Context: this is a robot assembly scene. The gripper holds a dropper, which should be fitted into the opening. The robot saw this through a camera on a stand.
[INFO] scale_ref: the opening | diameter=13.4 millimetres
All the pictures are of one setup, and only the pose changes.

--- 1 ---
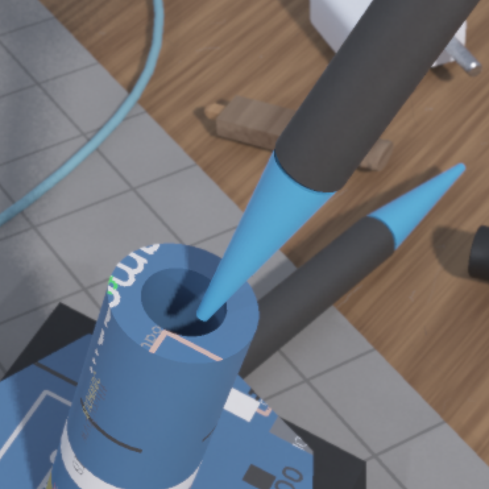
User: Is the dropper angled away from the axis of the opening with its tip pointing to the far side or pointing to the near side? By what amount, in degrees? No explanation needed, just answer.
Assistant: Near side, 8 deg
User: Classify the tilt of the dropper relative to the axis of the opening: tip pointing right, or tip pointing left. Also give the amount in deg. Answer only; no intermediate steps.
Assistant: Left, 11 deg
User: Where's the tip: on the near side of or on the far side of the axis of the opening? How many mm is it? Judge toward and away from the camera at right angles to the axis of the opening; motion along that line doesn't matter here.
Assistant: Near side, 2.2 mm
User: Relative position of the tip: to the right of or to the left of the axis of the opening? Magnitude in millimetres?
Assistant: Right, 3.3 mm
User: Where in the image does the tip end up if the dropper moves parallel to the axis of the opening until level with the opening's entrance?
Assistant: (200, 319)

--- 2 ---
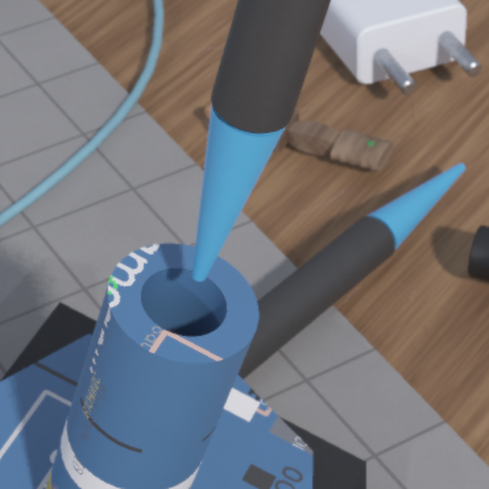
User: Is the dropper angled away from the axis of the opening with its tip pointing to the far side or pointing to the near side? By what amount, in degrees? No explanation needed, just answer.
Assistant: Near side, 3 deg
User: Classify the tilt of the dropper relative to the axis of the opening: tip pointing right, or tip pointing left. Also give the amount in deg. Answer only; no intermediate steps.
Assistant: Right, 2 deg
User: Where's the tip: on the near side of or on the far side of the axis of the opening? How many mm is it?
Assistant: Near side, 1.1 mm
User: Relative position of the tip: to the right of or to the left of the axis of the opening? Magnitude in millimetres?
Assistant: Right, 0.8 mm
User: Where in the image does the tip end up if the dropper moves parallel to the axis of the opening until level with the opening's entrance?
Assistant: (187, 308)

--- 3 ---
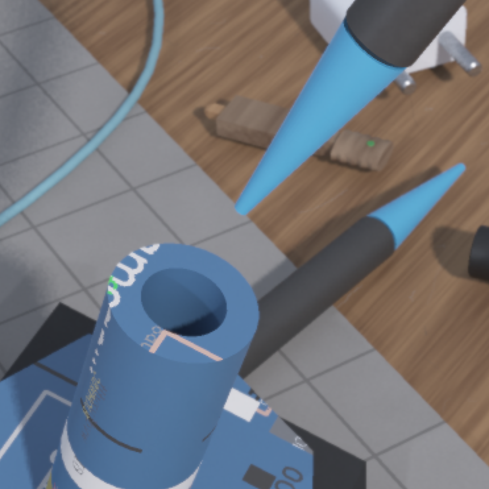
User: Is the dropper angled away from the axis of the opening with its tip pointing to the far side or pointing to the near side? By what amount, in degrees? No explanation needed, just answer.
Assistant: Near side, 13 deg
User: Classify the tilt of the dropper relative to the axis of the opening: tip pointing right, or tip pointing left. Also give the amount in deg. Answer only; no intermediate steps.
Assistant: Left, 16 deg
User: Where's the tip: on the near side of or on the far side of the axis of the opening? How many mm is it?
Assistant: Near side, 0.9 mm
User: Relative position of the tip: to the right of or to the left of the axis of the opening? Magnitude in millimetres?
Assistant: Right, 3.1 mm
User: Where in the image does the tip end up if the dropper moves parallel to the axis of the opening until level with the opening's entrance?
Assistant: (202, 312)
